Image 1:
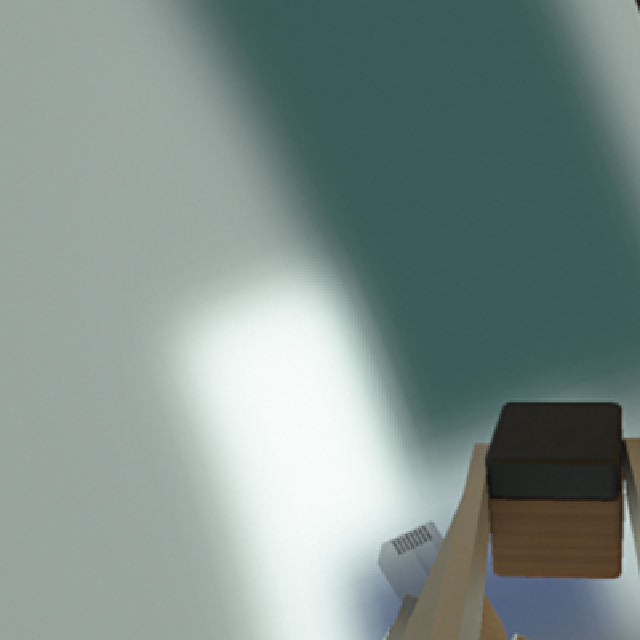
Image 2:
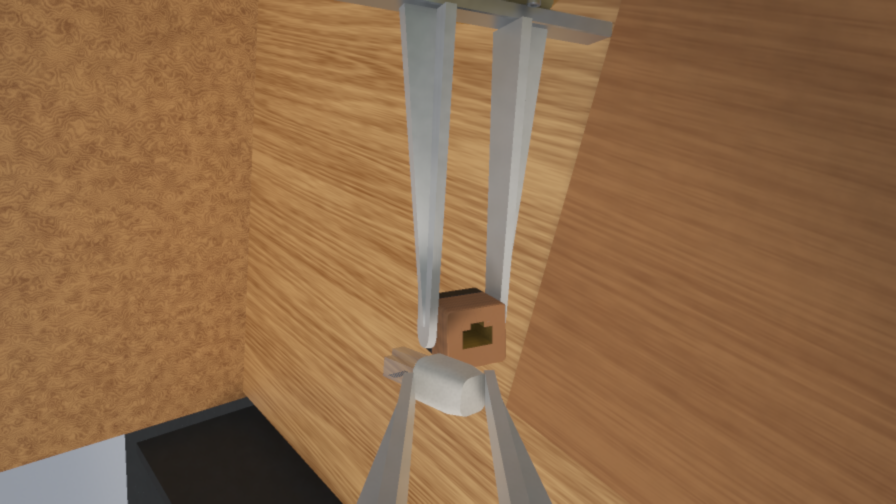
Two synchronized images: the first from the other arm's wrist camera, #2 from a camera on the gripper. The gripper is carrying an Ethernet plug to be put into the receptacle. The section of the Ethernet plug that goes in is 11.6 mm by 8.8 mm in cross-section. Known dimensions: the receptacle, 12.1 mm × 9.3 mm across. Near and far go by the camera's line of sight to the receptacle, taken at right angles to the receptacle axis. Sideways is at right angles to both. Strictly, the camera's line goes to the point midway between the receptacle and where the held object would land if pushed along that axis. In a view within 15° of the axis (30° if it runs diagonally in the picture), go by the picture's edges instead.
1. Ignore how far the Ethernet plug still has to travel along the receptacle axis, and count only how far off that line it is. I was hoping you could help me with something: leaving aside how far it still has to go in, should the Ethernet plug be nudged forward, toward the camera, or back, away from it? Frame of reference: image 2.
back

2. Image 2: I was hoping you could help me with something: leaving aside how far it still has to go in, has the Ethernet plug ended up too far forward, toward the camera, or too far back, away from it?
forward

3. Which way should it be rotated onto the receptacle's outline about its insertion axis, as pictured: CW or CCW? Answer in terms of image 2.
CCW

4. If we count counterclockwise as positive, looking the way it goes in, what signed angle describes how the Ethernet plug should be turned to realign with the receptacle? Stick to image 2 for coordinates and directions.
8°

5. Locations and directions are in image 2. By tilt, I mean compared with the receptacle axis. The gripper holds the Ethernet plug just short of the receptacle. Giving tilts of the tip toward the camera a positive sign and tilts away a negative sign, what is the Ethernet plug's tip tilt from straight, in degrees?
+17°

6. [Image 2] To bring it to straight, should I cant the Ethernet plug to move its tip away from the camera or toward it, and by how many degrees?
Tip away from the camera, 17°

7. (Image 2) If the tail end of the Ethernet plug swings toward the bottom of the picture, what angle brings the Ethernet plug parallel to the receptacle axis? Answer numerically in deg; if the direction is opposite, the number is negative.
+17

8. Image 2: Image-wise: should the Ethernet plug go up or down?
Up

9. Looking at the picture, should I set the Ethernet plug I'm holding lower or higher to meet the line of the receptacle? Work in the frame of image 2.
higher
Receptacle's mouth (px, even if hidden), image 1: [561, 540]
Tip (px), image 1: [404, 540]
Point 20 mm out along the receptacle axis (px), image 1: [566, 628]
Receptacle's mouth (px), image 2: [477, 337]
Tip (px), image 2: [396, 362]
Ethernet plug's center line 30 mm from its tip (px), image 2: [462, 390]
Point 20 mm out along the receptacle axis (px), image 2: [504, 357]
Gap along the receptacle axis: 2.5 mm
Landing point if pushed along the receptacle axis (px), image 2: [394, 360]
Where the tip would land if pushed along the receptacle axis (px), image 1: [403, 529]

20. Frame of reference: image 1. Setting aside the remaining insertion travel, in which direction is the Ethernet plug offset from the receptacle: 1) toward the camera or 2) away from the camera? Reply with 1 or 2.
2
